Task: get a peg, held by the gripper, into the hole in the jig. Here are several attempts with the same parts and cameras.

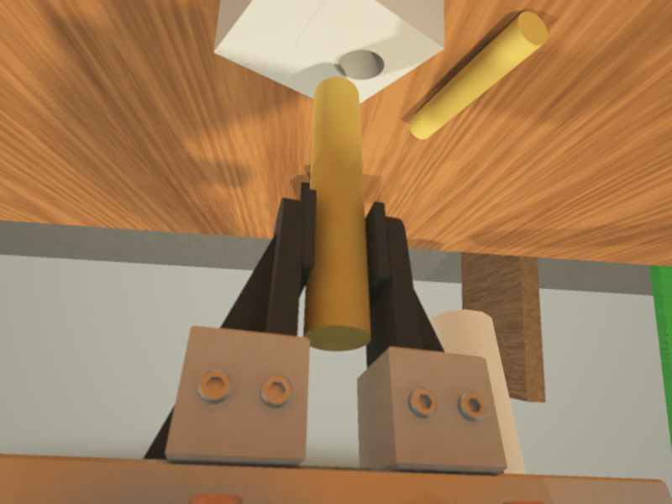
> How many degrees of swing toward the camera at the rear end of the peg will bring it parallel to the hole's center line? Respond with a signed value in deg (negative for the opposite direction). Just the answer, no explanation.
-20.8

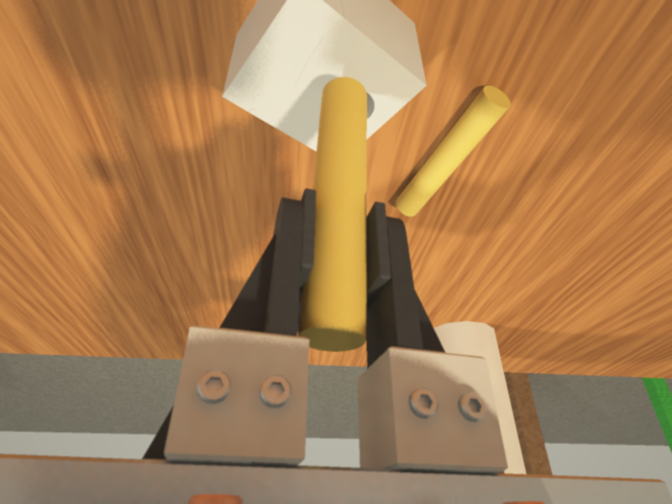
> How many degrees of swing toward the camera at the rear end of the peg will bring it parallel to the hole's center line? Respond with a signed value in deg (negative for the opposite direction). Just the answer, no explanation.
0.1

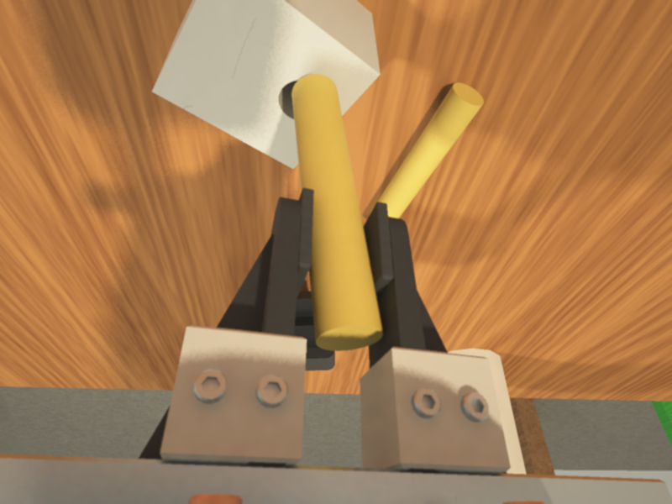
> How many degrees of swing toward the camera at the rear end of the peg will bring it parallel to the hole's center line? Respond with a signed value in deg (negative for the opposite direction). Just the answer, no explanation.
3.8

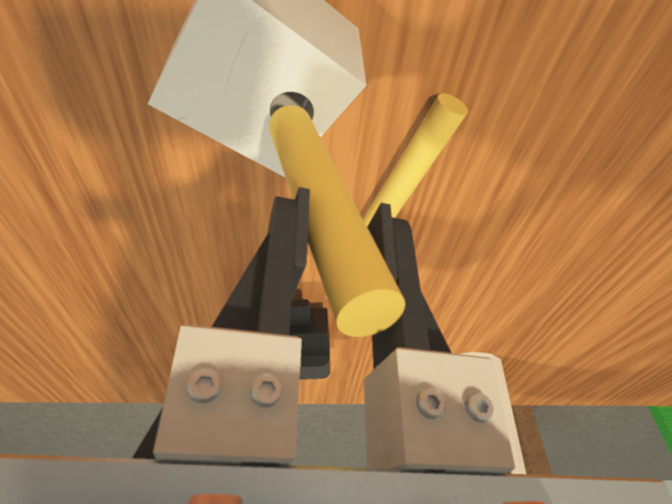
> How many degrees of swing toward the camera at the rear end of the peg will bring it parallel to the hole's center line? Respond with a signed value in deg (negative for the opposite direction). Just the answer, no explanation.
-9.3

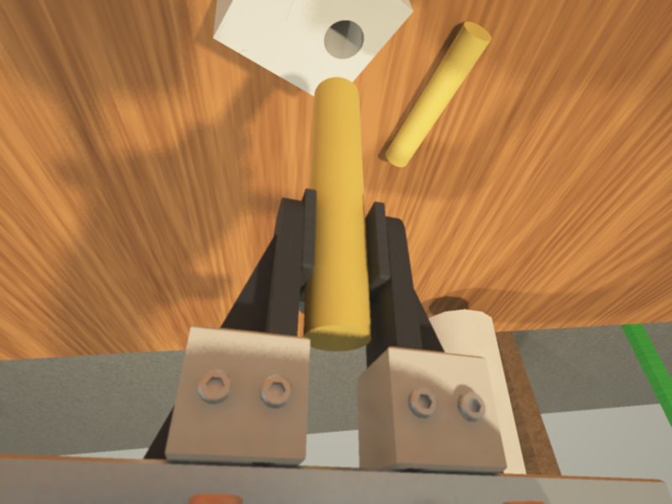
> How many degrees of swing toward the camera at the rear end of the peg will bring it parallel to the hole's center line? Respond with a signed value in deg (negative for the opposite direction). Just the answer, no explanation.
-1.4

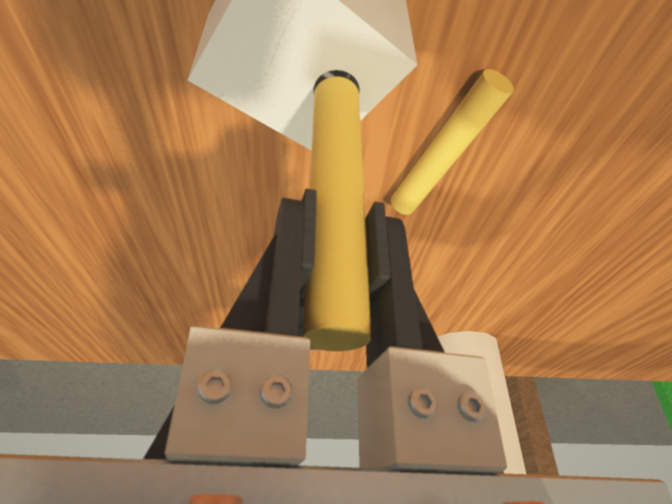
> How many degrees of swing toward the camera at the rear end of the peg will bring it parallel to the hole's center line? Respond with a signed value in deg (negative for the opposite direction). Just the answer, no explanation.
0.0

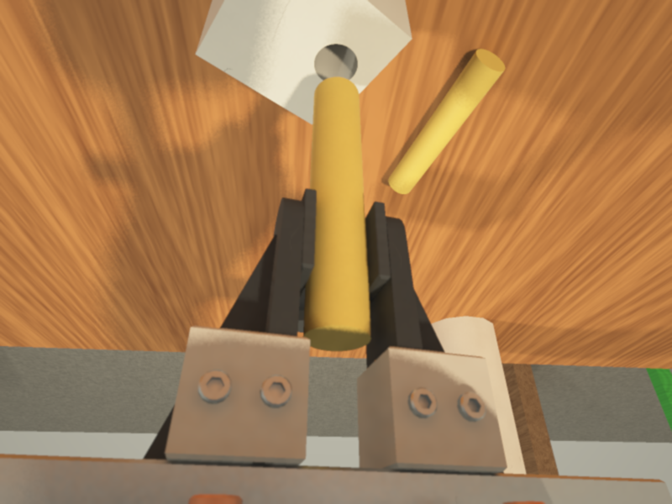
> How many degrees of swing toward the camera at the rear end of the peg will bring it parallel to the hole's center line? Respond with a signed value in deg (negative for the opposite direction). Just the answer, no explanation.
-0.1

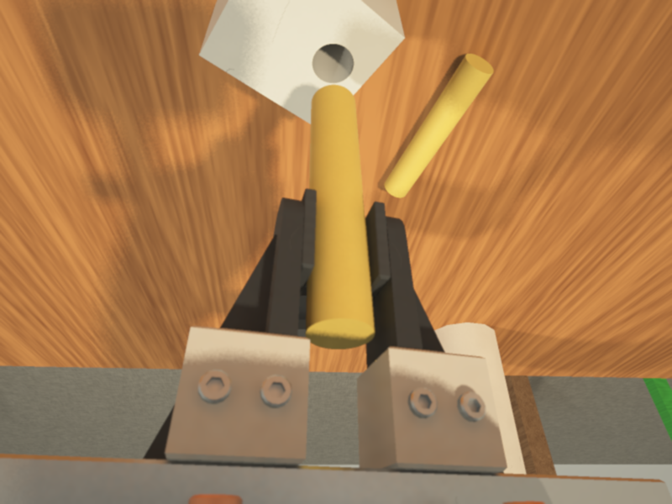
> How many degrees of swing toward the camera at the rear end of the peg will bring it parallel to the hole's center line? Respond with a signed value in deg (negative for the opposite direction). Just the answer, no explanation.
-0.4
